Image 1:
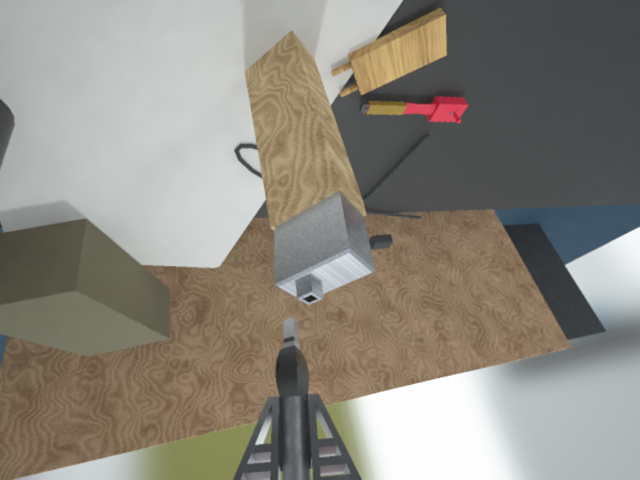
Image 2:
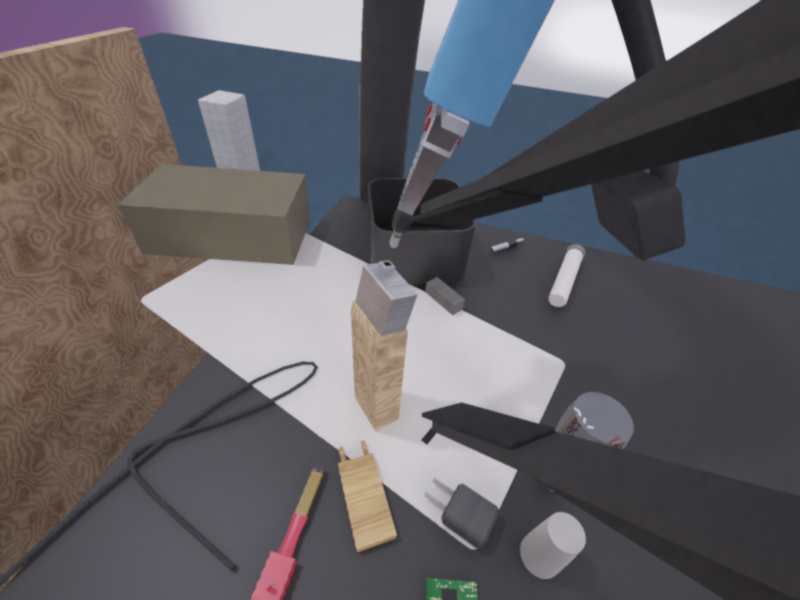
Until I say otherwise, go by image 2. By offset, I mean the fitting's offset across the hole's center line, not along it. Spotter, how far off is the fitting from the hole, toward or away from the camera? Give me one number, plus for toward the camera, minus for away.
-8.2 mm
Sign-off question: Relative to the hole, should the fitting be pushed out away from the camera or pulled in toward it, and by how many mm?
In toward the camera, 8.2 mm
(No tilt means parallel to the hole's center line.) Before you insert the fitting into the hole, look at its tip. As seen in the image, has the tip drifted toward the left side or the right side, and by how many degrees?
The left side, 4.9 degrees
